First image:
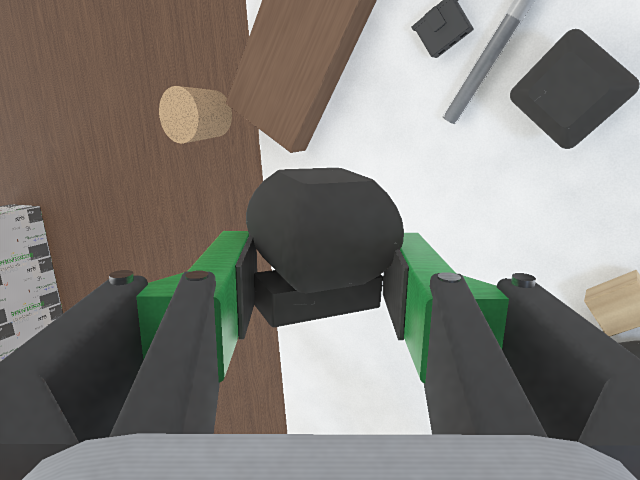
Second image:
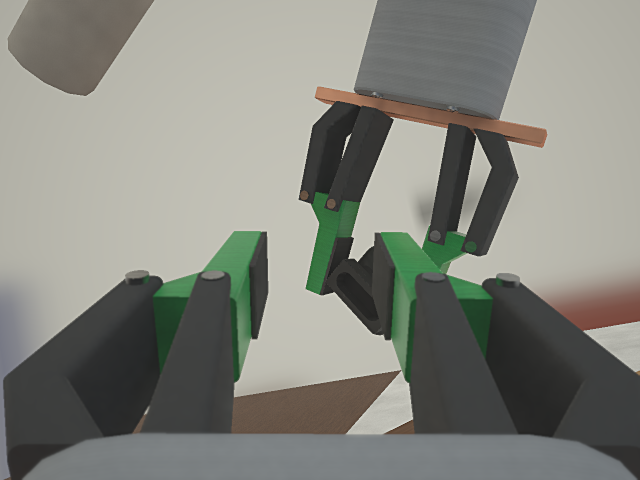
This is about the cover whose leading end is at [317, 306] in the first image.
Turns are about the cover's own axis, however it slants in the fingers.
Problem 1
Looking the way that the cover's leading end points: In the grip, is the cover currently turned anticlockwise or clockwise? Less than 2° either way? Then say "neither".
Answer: Anticlockwise

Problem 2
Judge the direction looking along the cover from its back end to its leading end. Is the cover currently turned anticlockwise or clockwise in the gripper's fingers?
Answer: Anticlockwise

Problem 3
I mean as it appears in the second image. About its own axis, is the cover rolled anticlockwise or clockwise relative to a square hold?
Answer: Clockwise
